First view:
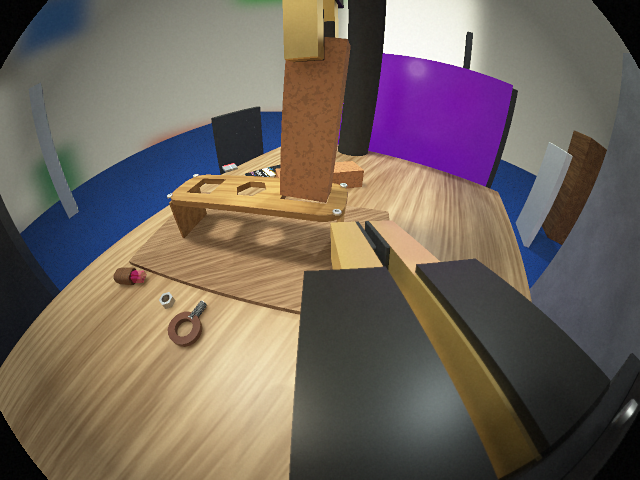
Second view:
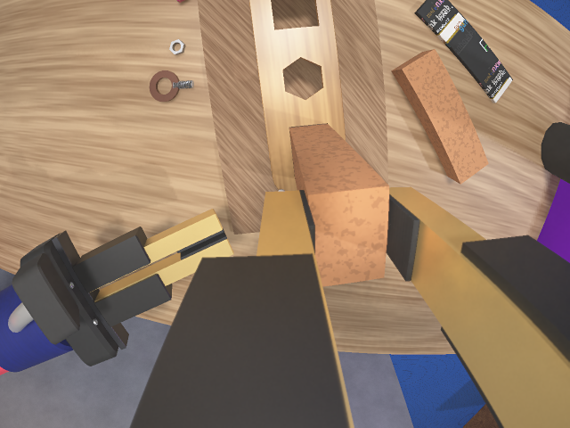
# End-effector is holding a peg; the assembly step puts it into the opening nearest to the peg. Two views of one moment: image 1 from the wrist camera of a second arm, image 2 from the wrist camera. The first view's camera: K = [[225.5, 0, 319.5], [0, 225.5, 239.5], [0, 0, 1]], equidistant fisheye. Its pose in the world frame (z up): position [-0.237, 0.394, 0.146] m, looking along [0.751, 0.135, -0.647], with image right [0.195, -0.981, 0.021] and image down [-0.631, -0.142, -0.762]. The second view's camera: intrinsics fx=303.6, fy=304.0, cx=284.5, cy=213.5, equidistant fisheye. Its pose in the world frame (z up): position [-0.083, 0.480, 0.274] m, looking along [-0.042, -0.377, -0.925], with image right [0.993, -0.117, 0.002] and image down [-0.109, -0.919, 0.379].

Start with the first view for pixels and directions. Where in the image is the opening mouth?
(306, 193)
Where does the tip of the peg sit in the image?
(306, 191)
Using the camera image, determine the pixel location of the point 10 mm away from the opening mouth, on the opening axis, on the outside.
(306, 182)
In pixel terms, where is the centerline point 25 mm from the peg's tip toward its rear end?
(308, 164)
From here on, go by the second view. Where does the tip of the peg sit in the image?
(311, 151)
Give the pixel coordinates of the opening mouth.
(311, 151)
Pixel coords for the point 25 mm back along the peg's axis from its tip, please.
(315, 161)
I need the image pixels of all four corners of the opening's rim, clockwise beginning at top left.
(288, 127), (327, 123), (331, 175), (294, 179)
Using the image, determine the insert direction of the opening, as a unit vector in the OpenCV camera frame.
[0.00, -0.38, 0.93]
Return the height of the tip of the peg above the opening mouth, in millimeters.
1.9
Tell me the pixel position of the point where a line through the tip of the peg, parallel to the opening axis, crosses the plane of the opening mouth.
(310, 151)
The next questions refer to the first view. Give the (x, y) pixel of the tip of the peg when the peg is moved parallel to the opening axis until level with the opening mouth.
(306, 193)
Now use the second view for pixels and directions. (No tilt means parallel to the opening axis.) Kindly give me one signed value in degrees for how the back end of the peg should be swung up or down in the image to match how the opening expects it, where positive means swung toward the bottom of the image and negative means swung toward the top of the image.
-4°
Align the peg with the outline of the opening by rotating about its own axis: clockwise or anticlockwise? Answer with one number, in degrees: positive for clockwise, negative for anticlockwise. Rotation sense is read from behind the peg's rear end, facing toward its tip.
0
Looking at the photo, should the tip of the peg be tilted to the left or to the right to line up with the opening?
To the right.
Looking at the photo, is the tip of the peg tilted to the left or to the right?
To the left.
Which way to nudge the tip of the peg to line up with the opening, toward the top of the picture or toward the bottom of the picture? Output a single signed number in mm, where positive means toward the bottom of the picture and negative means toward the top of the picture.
0.0
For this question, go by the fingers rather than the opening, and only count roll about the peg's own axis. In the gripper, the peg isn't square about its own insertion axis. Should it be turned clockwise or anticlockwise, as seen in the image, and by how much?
clockwise, 5°
